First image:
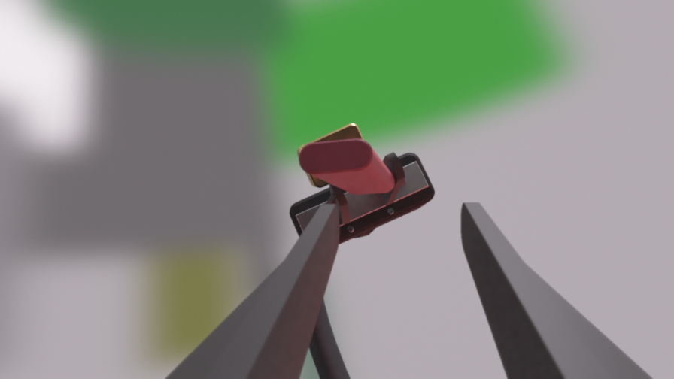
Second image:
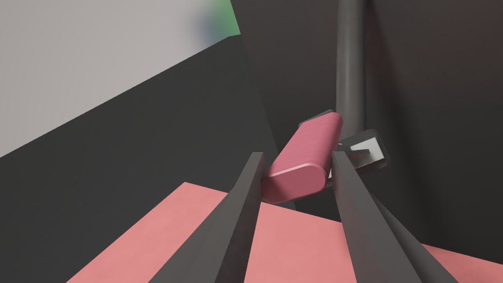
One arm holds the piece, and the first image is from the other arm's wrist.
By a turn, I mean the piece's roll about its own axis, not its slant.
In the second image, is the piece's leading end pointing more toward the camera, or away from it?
away
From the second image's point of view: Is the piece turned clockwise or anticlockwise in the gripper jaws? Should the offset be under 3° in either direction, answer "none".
anticlockwise
